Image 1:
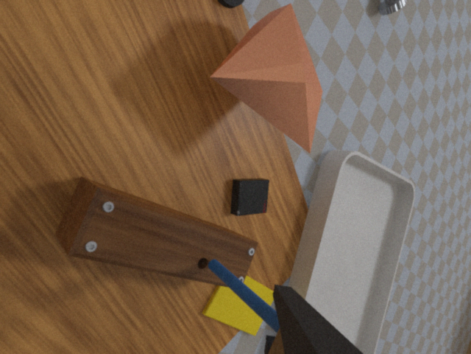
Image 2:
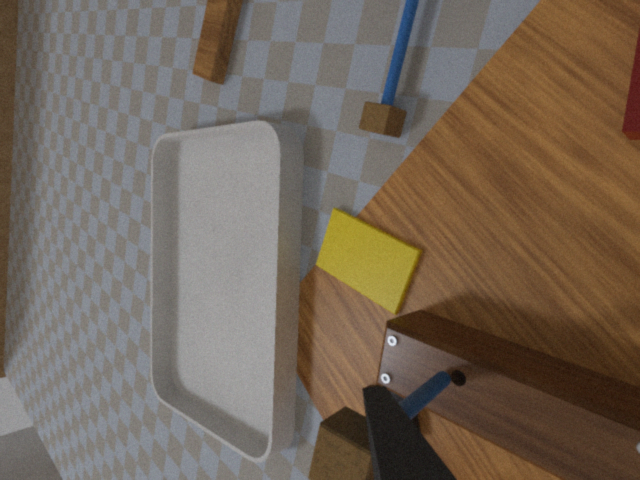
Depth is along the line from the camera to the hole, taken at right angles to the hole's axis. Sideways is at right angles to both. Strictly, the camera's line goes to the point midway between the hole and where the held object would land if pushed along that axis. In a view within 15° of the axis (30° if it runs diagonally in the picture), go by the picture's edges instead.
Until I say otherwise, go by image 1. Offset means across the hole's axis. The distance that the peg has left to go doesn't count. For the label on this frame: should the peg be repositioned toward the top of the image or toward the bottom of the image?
Bottom
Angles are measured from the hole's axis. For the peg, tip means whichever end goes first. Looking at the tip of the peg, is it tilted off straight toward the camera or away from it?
Away
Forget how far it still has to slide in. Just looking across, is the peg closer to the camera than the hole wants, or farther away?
farther away
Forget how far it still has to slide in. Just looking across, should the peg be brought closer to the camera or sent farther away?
closer
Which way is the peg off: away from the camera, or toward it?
away
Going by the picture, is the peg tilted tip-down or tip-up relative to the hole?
tip-up
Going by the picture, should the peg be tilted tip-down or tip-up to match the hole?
tip-down
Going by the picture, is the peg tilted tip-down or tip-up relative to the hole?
tip-up
